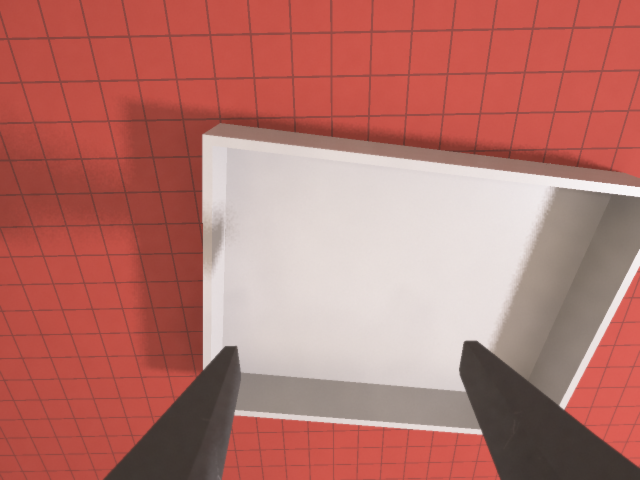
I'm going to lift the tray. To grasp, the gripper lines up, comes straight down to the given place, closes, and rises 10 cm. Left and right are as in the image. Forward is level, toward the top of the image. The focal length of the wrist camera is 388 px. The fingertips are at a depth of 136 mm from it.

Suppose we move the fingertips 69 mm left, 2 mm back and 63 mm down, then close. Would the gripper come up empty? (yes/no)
no

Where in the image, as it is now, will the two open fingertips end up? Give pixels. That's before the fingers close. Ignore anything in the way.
[123, 277] and [279, 274]

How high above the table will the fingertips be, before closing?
18 mm
